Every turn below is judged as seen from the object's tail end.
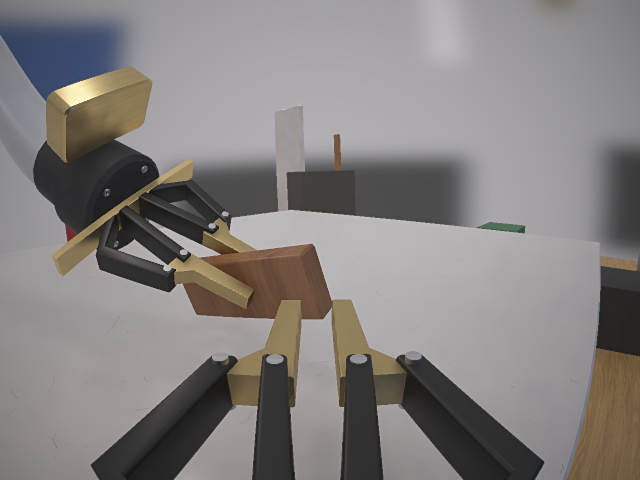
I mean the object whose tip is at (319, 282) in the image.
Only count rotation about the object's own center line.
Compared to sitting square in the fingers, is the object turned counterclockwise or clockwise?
counterclockwise
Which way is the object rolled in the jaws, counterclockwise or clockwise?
counterclockwise
